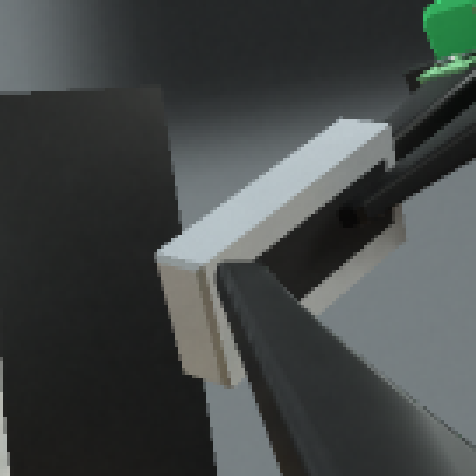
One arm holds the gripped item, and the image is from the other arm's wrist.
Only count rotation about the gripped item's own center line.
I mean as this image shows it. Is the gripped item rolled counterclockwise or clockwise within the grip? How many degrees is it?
clockwise, 18°
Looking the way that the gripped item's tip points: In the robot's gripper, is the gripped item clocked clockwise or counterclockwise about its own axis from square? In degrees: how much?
counterclockwise, 18°
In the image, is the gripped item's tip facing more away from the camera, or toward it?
toward
